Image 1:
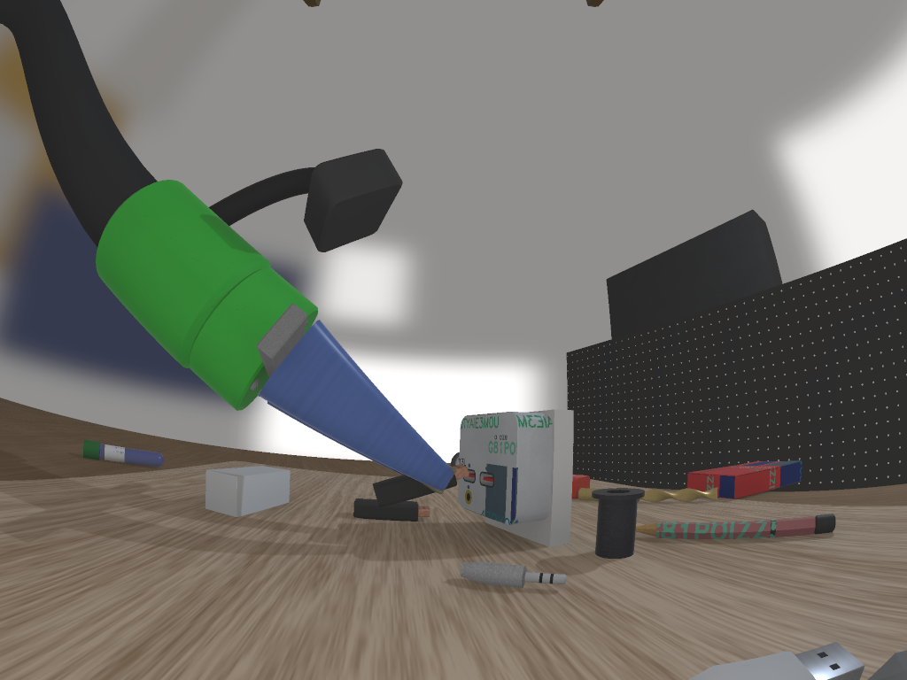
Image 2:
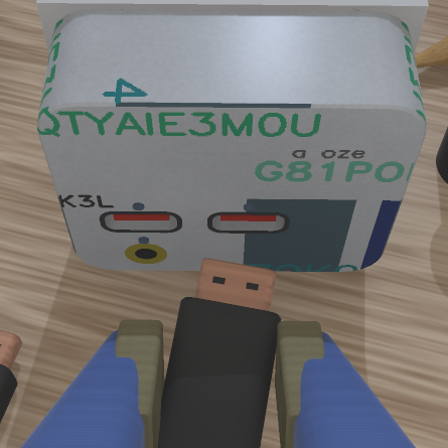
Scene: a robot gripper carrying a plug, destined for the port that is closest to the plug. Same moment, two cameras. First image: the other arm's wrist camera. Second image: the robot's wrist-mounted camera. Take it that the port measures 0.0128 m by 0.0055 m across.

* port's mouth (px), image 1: [486, 479]
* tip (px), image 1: [464, 469]
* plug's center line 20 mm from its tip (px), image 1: [425, 481]
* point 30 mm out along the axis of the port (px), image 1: [429, 480]
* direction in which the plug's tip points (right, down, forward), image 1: [0.94, -0.21, 0.29]
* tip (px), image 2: [239, 266]
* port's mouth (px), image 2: [248, 222]
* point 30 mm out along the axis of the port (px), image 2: [250, 387]
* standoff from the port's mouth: 11.2 mm
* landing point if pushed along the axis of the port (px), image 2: [238, 208]
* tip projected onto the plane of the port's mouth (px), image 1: [485, 469]
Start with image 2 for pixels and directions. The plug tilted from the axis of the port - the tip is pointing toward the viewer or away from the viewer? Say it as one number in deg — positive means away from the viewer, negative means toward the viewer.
-18
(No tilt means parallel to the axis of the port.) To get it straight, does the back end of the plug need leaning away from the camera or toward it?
Toward the camera
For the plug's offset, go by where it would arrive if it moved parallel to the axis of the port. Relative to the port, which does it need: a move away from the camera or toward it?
away
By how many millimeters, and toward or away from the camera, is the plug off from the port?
5.0 mm toward the camera.
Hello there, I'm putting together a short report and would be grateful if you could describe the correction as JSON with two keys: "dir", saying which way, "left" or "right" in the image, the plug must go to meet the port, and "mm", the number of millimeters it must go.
{"dir": "right", "mm": 1.6}
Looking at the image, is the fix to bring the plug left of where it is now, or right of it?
The fix is to bring it right.
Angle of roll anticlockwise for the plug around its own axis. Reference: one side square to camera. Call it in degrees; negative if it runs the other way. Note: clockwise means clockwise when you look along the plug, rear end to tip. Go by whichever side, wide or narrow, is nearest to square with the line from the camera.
2
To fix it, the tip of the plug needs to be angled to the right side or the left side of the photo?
It needs to be angled to the left side.
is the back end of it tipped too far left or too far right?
left
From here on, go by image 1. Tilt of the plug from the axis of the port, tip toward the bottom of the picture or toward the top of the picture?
up
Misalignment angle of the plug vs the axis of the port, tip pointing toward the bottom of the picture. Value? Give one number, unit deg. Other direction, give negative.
-17
